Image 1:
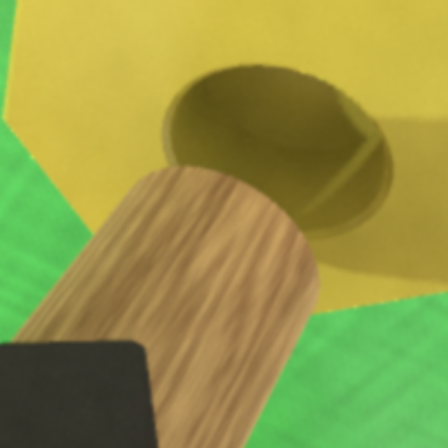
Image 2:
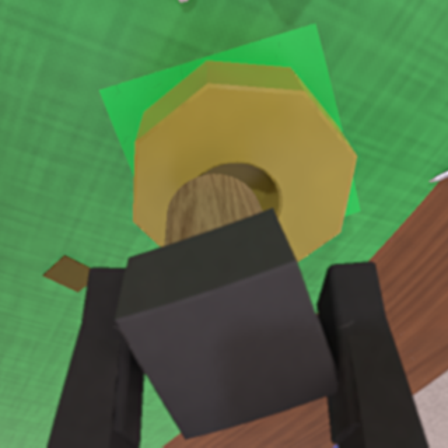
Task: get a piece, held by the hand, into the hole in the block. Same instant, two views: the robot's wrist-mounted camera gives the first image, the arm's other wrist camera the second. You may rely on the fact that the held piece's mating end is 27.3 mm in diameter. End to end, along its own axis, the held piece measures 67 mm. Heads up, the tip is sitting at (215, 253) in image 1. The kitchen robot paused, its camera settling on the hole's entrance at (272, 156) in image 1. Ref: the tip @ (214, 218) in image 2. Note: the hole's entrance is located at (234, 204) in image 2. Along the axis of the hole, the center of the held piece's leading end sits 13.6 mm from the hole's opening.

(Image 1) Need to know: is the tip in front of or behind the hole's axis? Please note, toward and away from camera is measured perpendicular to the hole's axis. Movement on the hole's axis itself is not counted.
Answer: Behind

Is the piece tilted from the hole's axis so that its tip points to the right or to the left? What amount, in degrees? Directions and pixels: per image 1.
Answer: 9.7° right

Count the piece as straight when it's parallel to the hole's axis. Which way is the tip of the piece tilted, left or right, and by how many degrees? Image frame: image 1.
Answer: Right, 9.7 degrees
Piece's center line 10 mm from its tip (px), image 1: (182, 304)
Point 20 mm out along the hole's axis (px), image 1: (238, 263)
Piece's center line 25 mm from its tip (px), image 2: (219, 257)
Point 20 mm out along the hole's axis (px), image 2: (238, 240)
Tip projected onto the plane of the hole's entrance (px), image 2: (213, 195)
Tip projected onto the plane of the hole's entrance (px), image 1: (239, 184)

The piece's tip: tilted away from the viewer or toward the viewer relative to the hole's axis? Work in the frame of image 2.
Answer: Away

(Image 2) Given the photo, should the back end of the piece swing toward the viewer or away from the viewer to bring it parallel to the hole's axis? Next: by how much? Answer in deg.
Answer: 9.4° away
